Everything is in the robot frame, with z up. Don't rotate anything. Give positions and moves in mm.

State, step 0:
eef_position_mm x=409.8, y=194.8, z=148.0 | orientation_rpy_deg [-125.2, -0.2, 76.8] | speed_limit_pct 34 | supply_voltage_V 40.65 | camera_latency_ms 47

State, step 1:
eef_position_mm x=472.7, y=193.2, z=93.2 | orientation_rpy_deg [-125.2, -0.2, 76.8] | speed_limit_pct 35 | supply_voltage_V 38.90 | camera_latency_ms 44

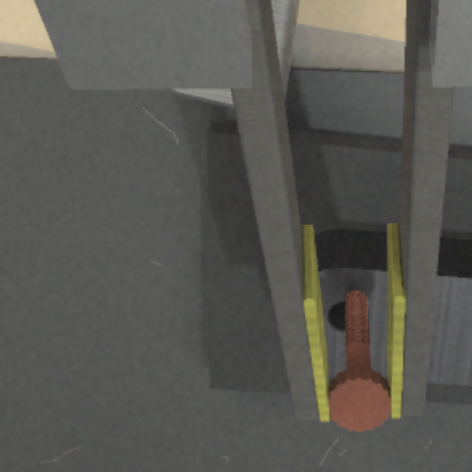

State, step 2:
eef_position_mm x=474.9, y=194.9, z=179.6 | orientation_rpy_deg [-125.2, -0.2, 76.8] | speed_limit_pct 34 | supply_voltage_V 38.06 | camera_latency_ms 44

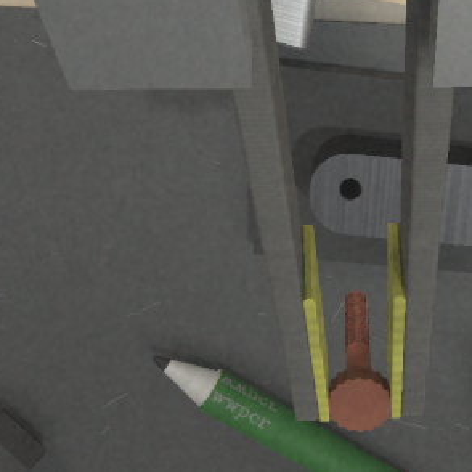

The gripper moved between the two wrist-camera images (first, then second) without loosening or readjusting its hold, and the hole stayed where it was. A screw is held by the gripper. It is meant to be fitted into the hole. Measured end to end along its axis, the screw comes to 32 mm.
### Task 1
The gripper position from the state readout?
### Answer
x=474.9, y=194.9, z=179.6
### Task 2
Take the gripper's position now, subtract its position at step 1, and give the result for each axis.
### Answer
x=2.2, y=1.7, z=86.4
